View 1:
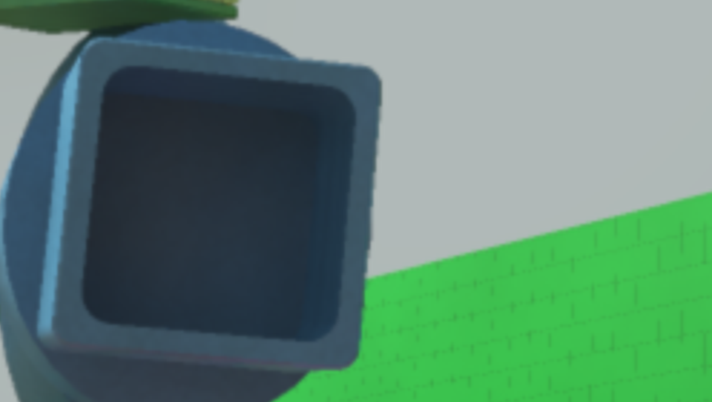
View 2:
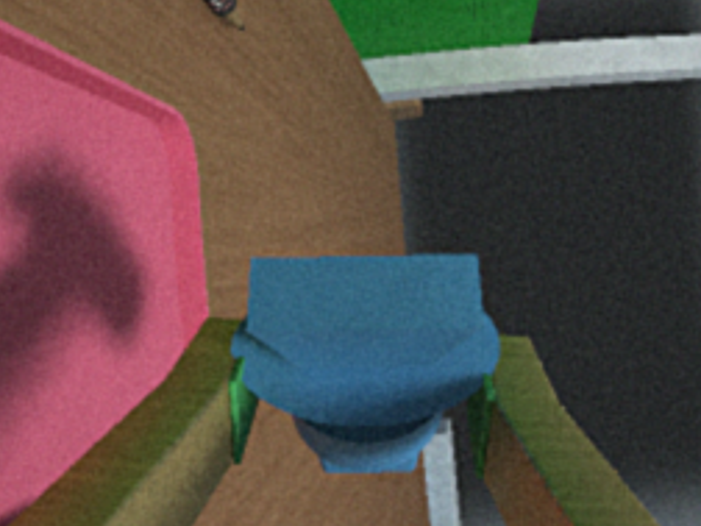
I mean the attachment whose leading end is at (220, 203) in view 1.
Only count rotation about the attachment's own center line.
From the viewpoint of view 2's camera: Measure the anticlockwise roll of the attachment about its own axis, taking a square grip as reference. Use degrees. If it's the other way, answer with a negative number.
5
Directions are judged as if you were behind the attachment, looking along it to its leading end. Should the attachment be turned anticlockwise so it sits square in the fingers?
no
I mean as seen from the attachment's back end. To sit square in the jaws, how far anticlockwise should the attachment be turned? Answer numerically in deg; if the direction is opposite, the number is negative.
-5
